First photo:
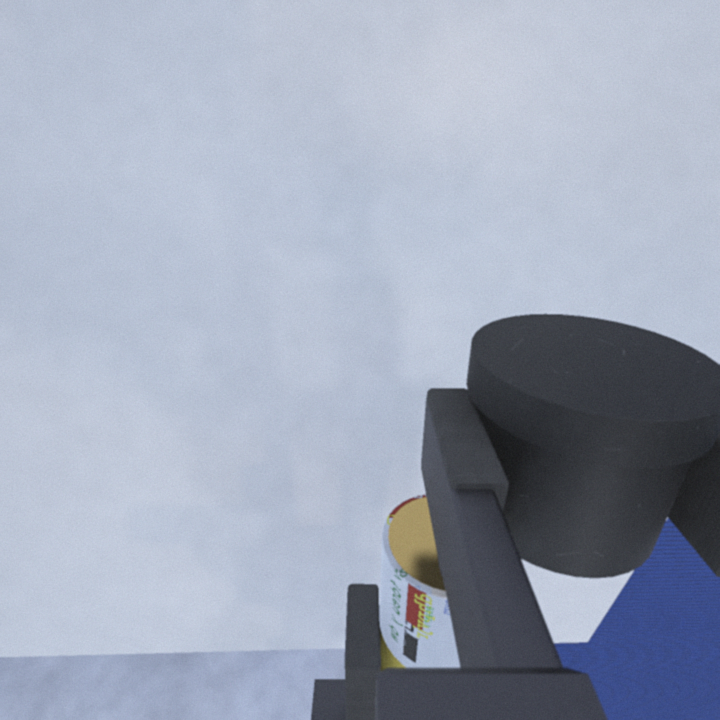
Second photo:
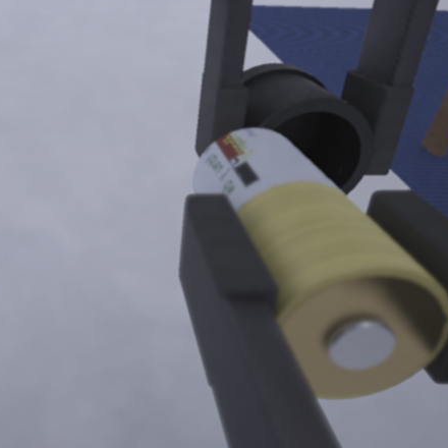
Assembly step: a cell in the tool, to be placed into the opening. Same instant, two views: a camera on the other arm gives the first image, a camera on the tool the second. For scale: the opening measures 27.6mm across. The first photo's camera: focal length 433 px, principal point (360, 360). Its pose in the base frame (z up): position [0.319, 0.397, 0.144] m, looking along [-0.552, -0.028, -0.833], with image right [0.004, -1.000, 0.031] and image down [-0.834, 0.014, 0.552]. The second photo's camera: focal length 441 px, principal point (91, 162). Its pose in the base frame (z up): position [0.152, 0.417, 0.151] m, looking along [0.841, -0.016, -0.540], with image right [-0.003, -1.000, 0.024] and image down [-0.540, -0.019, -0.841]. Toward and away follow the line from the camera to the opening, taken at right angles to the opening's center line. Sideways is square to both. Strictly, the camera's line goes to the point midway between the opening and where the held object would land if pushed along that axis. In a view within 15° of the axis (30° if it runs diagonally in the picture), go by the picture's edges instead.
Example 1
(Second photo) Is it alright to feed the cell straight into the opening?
No. Shift the cell 14 mm to the right and 14 mm away from the viewer. Then slide it straight in.
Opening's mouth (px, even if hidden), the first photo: (551, 500)
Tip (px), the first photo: (445, 538)
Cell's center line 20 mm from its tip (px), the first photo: (437, 601)
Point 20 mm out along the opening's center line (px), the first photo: (532, 569)
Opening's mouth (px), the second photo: (307, 160)
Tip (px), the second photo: (245, 177)
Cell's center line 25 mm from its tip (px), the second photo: (286, 237)
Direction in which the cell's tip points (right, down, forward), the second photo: [-0.01, -0.43, 0.90]
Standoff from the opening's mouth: 10 mm
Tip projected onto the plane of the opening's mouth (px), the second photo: (233, 159)
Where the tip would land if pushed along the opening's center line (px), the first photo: (450, 501)

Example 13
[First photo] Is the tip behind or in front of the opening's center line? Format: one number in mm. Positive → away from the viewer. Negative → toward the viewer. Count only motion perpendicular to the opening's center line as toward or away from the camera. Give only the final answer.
-8

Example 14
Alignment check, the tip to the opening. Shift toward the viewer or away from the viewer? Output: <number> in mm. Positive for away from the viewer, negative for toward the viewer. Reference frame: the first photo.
8
